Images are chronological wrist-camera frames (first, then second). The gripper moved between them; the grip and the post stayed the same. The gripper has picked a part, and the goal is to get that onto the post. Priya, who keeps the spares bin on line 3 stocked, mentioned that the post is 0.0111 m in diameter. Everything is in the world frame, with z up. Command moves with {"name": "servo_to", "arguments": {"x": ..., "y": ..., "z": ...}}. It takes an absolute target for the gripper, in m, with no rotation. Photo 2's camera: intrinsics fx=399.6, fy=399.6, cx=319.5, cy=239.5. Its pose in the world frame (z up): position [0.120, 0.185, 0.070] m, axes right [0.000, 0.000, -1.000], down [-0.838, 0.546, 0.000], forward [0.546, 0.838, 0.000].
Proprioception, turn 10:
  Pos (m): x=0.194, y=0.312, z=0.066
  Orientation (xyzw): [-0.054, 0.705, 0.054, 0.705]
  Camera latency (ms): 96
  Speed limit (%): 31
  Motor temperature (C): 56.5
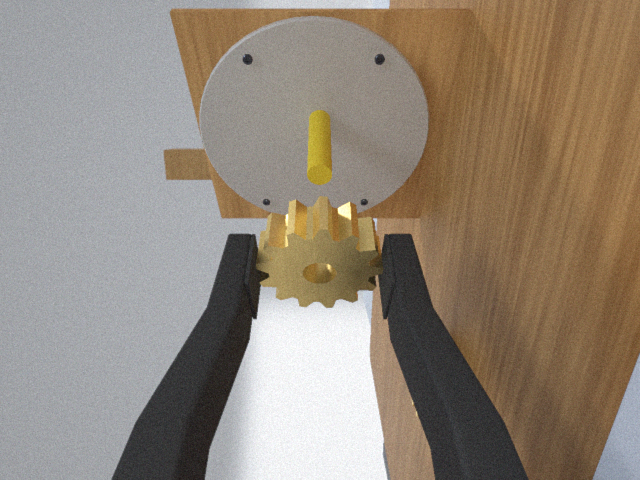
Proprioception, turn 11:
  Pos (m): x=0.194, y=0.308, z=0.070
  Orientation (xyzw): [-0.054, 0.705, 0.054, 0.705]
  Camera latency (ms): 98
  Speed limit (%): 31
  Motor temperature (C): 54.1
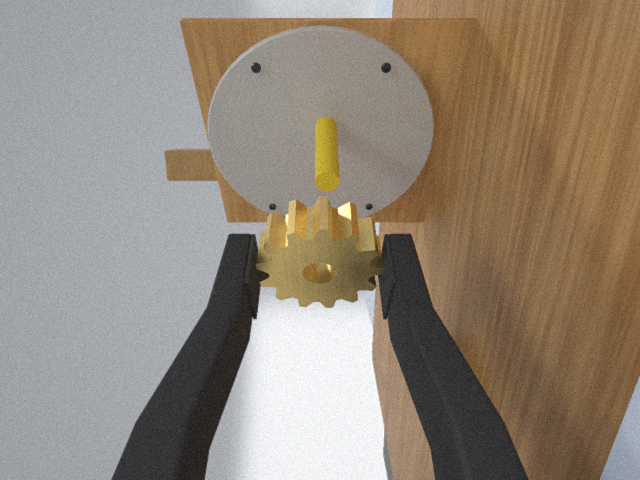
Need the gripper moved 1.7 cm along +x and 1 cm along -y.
{"name": "servo_to", "arguments": {"x": 0.211, "y": 0.298, "z": 0.070}}

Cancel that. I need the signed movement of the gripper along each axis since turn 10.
x=0.000, y=-0.004, z=0.004

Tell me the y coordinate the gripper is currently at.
0.308
